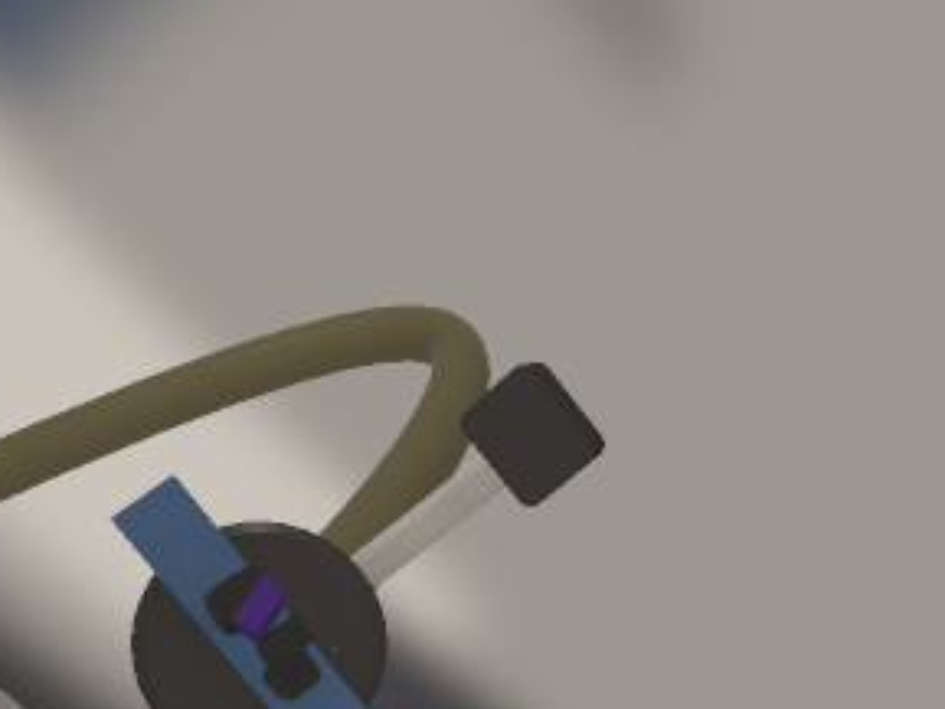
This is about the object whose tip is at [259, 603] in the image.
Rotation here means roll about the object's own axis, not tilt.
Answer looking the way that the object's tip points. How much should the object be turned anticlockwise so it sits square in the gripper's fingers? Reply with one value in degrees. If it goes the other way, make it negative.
18
